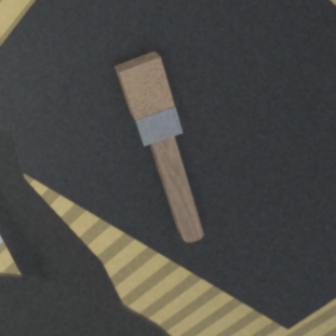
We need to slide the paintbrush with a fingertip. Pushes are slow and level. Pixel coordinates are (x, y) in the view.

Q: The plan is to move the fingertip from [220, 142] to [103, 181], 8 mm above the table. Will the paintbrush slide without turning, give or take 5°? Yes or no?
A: No
